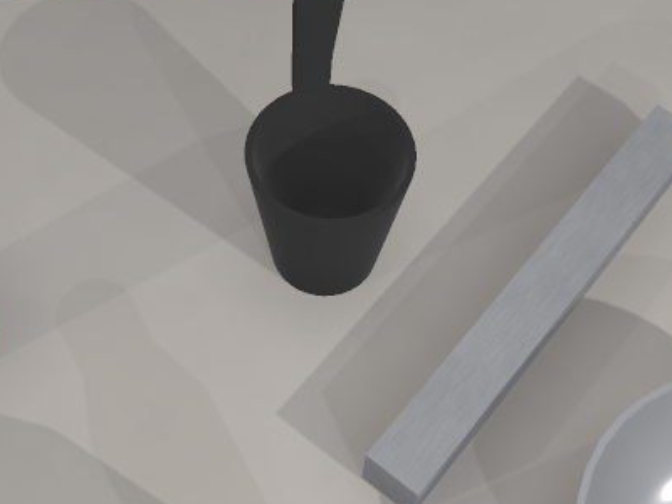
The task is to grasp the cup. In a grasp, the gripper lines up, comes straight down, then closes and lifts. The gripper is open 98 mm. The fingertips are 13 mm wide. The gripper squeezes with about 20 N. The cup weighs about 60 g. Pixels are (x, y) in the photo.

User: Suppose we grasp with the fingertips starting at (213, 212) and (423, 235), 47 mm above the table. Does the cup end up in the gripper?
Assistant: Yes.
